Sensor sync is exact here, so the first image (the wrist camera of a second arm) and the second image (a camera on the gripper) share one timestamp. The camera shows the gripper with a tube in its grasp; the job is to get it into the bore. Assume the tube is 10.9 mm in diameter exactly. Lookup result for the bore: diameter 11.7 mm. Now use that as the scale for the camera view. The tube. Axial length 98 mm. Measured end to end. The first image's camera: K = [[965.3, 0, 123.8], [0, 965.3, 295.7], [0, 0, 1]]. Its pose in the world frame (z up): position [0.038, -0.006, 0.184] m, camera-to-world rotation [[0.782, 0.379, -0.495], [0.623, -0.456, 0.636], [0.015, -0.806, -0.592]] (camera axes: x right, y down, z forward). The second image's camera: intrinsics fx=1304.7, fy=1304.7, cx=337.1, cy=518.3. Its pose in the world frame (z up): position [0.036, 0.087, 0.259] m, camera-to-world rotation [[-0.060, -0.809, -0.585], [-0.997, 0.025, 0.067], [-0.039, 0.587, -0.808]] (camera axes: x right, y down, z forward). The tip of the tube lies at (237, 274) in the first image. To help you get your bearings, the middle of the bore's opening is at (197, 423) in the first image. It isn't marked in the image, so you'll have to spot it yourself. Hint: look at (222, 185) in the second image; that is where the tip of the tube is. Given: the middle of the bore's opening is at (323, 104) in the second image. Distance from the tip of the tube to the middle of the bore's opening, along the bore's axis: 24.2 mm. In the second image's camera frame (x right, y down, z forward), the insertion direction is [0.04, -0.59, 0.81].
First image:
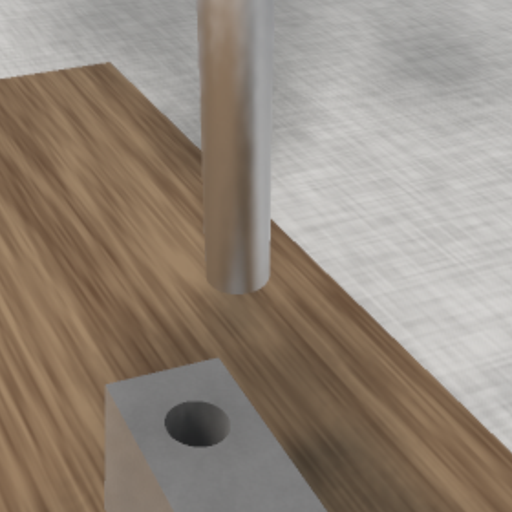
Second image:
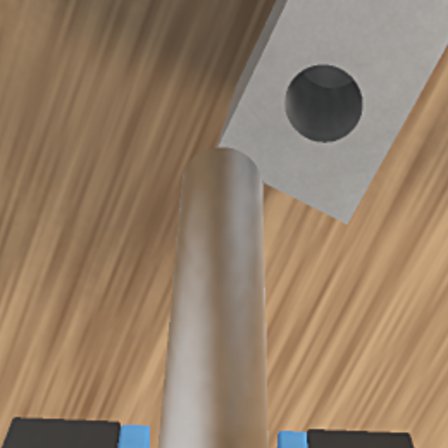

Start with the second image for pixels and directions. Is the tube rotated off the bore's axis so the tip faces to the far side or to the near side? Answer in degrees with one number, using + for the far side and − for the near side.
-1

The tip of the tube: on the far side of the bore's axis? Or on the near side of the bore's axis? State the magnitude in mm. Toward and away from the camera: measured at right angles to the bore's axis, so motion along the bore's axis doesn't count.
Far side, 6 mm

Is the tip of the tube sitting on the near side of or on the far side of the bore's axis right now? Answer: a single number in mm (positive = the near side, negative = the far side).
-6

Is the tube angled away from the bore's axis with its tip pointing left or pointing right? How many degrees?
Left, 6°

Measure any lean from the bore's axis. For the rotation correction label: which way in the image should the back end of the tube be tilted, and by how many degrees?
Left, 6°

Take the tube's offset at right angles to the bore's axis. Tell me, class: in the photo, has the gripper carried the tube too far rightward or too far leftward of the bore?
It has carried it too far leftward.
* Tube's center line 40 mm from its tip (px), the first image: (235, 57)
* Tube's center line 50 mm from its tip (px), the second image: (215, 383)
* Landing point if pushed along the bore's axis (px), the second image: (240, 124)
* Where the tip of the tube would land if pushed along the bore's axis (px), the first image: (226, 380)
